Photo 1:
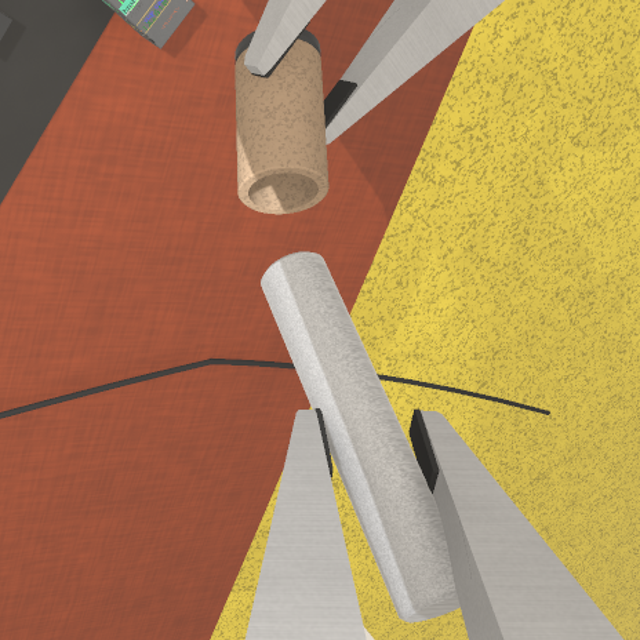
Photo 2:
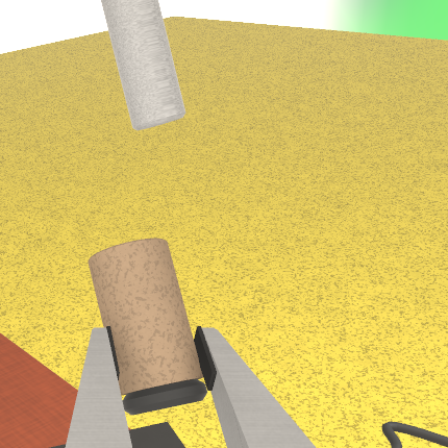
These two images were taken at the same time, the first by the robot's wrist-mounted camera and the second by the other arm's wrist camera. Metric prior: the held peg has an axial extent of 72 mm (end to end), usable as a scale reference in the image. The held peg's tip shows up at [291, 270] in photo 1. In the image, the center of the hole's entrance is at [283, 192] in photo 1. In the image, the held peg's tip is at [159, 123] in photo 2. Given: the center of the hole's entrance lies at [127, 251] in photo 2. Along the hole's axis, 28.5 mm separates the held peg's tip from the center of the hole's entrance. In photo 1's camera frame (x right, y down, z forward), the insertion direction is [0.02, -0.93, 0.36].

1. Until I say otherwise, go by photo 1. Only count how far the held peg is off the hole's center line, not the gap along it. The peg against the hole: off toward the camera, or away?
toward the camera
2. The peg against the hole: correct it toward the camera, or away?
away
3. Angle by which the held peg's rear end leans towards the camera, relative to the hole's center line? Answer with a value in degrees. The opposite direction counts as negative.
5
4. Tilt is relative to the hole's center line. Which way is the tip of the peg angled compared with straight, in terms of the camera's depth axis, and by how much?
Away from the camera, 5°
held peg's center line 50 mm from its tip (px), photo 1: [388, 492]
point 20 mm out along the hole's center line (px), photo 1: [286, 270]
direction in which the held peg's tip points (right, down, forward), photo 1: [-0.26, -0.84, 0.48]
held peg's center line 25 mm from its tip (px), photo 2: [135, 25]
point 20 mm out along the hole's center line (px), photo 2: [108, 178]
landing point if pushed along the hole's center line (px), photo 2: [189, 230]
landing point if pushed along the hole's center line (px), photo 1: [285, 150]
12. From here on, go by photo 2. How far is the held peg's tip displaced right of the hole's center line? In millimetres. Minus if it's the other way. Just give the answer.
16
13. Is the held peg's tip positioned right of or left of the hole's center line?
right
